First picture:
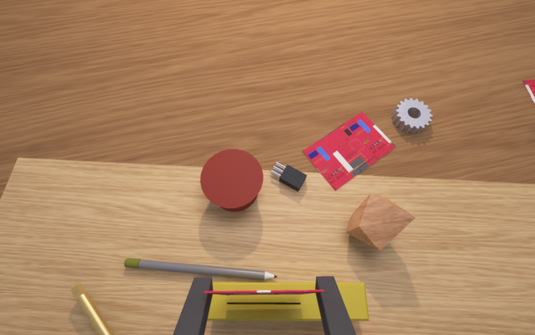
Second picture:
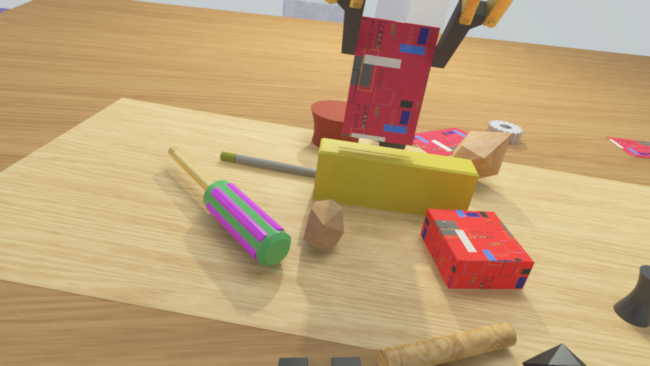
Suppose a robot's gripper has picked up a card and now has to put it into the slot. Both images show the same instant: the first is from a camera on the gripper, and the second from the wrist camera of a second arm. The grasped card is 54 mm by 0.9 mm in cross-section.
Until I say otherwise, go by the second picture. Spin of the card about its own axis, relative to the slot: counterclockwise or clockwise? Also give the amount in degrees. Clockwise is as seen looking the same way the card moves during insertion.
counterclockwise, 1°

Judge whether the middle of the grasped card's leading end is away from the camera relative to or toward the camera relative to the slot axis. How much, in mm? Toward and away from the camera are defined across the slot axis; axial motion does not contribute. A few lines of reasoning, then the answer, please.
Tip at (376, 140), slot at (374, 152)
Gap along the axis ≈ 7.2 mm
Pushed straight in, it lands at (375, 149)
Its miss has a component of 3.5 px away from the camera
Scale that way ≈ 0.54 px/mm
Offset = 3.5 / 0.54 = 6.5 mm
Final answer: away, 6.5 mm

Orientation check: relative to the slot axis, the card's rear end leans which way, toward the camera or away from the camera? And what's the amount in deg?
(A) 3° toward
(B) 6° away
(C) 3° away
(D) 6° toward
C
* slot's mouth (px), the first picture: (263, 303)
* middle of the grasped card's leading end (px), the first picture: (264, 294)
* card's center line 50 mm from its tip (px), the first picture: (264, 292)
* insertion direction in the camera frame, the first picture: [-0.01, 0.38, 0.93]
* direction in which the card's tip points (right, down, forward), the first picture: [-0.01, 0.42, 0.91]
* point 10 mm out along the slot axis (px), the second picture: (377, 140)
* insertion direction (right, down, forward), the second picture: [-0.13, 0.86, 0.49]
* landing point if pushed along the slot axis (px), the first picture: (264, 293)

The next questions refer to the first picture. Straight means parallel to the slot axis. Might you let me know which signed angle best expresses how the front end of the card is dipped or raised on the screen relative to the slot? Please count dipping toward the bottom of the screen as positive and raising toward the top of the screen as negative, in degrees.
+3°

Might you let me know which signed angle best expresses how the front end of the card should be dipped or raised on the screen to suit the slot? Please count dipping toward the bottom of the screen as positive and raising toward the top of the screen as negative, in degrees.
-3°
